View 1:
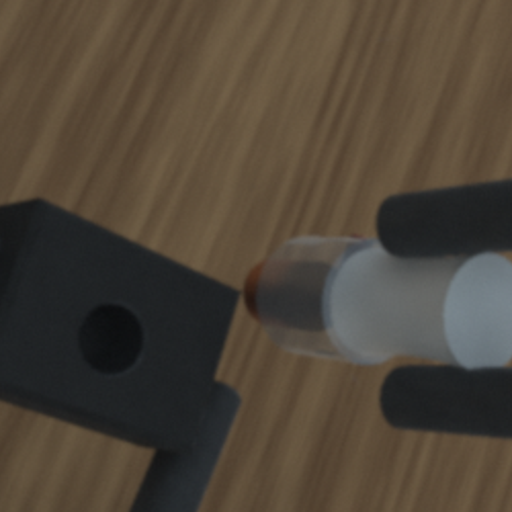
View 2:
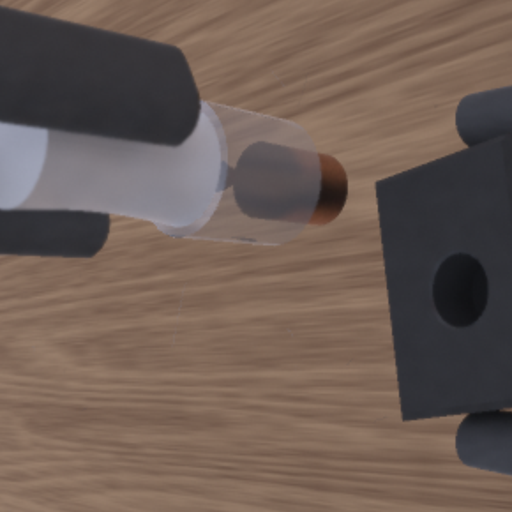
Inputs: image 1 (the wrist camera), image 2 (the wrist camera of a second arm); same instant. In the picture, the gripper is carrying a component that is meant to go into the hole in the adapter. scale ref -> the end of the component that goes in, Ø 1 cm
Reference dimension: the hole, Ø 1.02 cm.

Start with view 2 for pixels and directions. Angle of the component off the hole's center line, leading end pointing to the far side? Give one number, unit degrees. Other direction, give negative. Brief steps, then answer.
If it were straight, the component would be seen about 50° from end-on
It's seen about 45° from end-on
Its rear end leans 50 - 45 = 5° to the near side, so its leading end points to the far side
=> +5
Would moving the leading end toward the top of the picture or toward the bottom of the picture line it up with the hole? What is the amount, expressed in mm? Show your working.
Leading end at [323, 190], hole at [457, 290]
Gap along the axis ≈ 10.5 mm
Pushed straight in, it lands at [378, 196]
Its miss has a component of 87.4 px toward the top of the picture
Scale that way ≈ 7.05 px/mm
Offset = 87.4 / 7.05 = 12.4 mm
=> down, 12.4 mm
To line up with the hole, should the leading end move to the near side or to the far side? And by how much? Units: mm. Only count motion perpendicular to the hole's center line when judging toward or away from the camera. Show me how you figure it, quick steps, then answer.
View 2: leading end at [323, 190], hole at [457, 290]
View 1: leading end at [269, 291], hole at [113, 339]
Let g be the gap along the axis, d the offset away from view 2's camera, and s the offset downward in view 2
s ≈ -12.4 mm
In view 2 it looks 19.0 mm out along the axis: 0.67 g + 0.74 d + 0.05 s = 19.0
In view 1 it looks -7.2 mm across the axis (down is positive): -0.83 d - 0.56 s = -7.2
Solving: g = 10.5 mm, d = 17.0 mm
=> near side, 17.0 mm
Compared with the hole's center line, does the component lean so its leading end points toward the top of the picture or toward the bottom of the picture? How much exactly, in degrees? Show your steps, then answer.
Leading end at [323, 190]
30 mm back along its center line: [136, 160]
If it were straight, that would be at [123, 166]
The difference has a component of 6.7 px toward the top of the picture
At about 8.72 px/mm, that's 6.7 / 8.72 = 0.8 mm
Its rear end leans asin(0.8 / 30) = 2° that way, so its leading end points toward the bottom of the picture
=> down, 2°
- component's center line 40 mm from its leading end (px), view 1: [458, 310]
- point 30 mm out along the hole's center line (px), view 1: [233, 339]
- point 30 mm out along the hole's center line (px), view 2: [280, 286]
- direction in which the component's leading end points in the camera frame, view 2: [0.60, 0.04, 0.80]
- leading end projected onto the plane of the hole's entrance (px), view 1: [229, 293]
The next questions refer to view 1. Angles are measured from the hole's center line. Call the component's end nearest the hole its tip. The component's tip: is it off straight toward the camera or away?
Away, by 2°.
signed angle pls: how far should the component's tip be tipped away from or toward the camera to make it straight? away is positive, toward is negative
-2°
